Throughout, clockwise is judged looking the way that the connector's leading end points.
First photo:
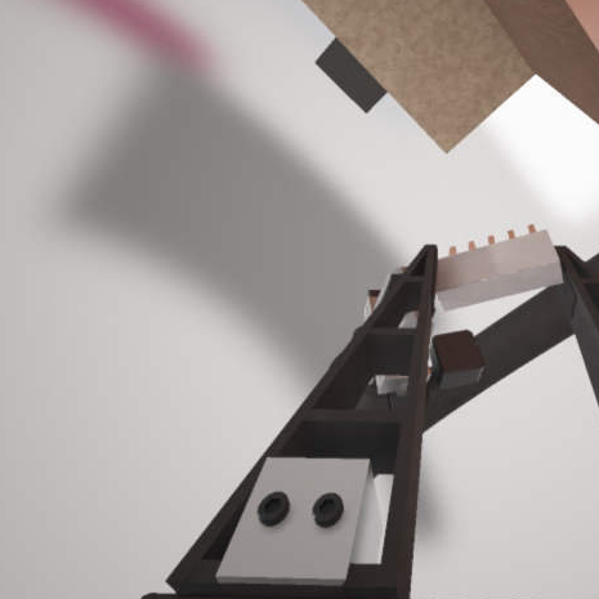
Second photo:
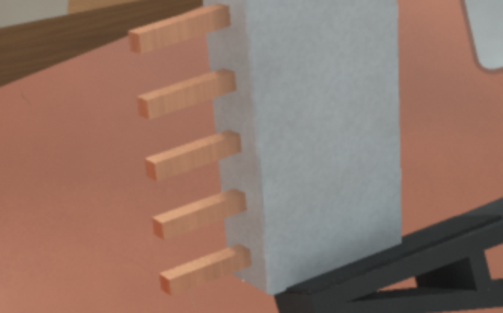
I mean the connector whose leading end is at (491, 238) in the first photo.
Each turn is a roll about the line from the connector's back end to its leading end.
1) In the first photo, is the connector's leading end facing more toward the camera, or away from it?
Away

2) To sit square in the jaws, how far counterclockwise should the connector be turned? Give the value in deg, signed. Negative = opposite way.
-18
